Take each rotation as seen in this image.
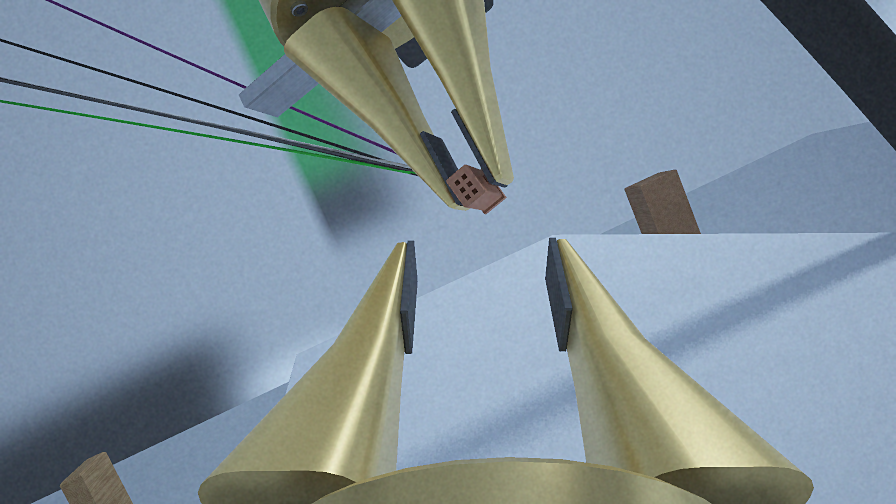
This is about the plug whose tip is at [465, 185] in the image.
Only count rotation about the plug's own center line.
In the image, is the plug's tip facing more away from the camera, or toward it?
toward

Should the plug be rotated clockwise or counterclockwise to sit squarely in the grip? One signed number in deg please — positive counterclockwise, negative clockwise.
-8

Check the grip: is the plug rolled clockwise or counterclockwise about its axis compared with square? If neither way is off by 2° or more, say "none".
counterclockwise
